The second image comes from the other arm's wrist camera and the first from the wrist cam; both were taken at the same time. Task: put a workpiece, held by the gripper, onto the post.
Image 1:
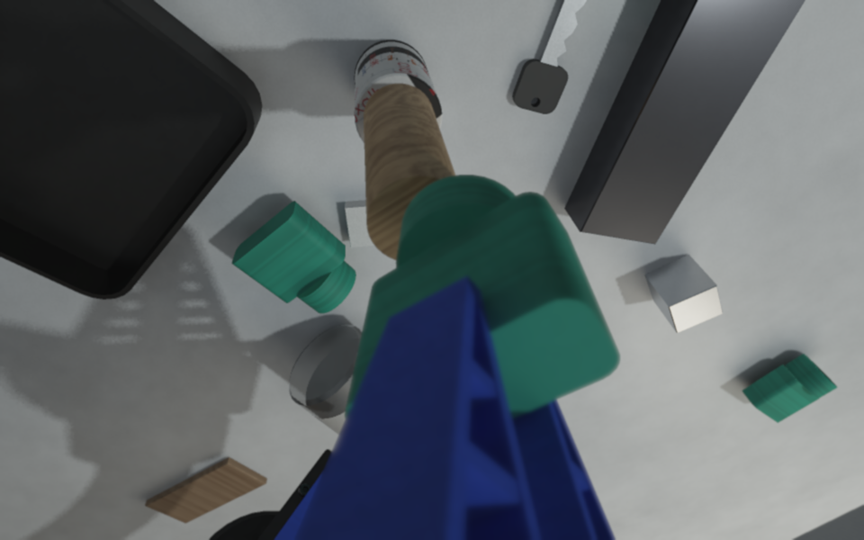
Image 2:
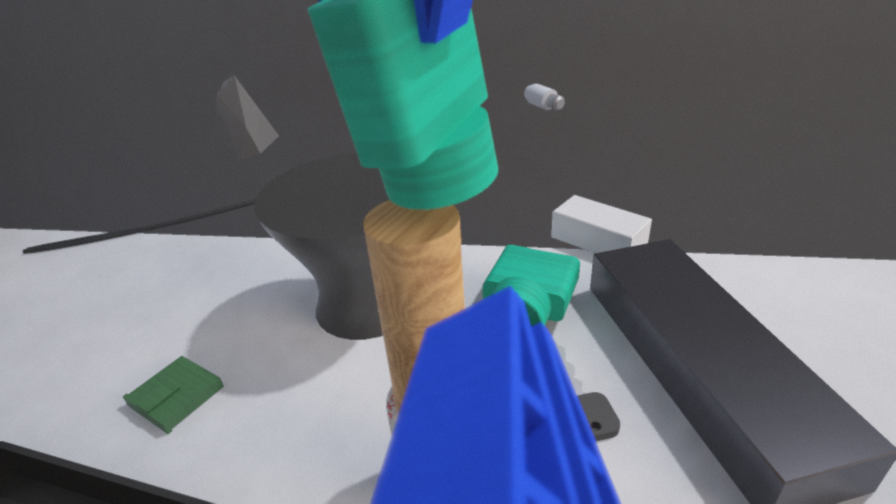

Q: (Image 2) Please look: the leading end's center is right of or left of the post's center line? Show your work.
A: Leading end at x=442, y=180, post at x=411, y=218
Gap along the axis ≈ 7.1 mm
Pushed straight on, it lands at x=444, y=205
Its miss has a component of 33.8 px right
Scale that way ≈ 4.12 px/mm
Offset = 33.8 / 4.12 = 8.2 mm
Final answer: right
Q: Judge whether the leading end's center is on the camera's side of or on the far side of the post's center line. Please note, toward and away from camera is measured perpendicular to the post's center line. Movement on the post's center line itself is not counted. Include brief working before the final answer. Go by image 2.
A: Image 2: leading end at x=442, y=180, post at x=411, y=218
Image 1: leading end at x=464, y=233, post at x=417, y=222
Let g be the gap along the axis, d the offset away from image 2's camera, and s the offset to the right in image 2
s ≈ 8.2 mm
In image 2 it looks 8.3 mm out along the axis: 0.86 g + 0.51 d - 0.02 s = 8.3
In image 1 it looks 4.1 mm out along the axis: 0.53 g - 0.72 d + 0.44 s = 4.1
Solving: g = 7.1 mm, d = 4.6 mm
Final answer: far side
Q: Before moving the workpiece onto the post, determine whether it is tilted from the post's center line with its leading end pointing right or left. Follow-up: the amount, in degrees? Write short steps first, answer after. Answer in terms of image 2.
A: Leading end at x=442, y=180
30 mm back along its center line: x=409, y=54
If it were straight, that would be at x=432, y=50
The difference has a component of 22.8 px left
At about 4.79 px/mm, that's 22.8 / 4.79 = 4.8 mm
Its back end leans asin(4.8 / 30) = 9° that way, so its leading end points right
Final answer: 9° right
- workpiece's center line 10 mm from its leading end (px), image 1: x=466, y=258
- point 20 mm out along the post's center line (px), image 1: x=427, y=277
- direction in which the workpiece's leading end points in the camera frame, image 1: [0.02, -0.55, 0.84]
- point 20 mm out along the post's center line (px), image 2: x=402, y=139
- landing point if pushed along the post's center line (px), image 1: x=459, y=216
